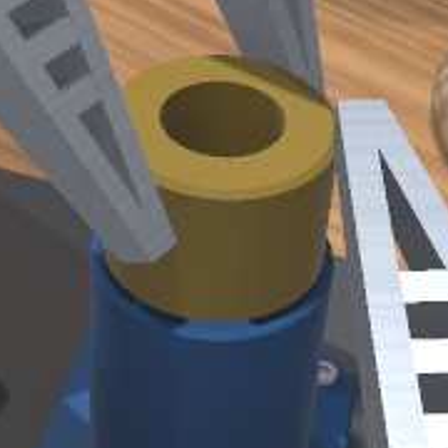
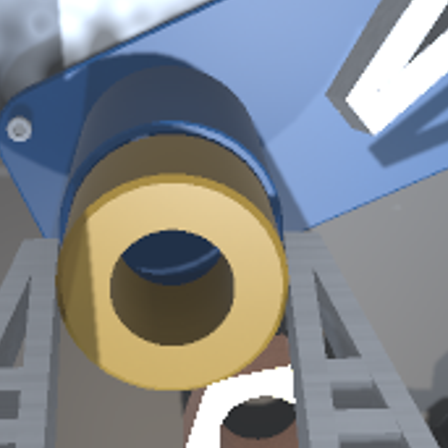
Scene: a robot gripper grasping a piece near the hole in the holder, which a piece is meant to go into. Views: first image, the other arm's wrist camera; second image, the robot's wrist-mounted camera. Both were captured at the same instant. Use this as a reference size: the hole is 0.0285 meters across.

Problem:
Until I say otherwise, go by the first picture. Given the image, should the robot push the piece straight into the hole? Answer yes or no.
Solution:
Yes. It's lined up and straight, so guide it straight in.
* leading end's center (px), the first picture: (213, 242)
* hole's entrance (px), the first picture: (212, 250)
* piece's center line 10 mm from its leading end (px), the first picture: (217, 181)
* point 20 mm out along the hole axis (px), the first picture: (221, 125)
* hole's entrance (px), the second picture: (171, 231)
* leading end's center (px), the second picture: (171, 234)
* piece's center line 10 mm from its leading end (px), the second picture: (171, 260)
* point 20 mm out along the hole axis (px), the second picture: (172, 285)
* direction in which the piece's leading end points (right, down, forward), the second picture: [-0.01, -0.34, 0.94]
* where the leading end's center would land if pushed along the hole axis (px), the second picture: (171, 231)
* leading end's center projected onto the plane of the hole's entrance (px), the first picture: (212, 250)
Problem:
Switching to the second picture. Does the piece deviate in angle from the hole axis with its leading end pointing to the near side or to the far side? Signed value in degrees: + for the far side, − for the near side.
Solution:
0
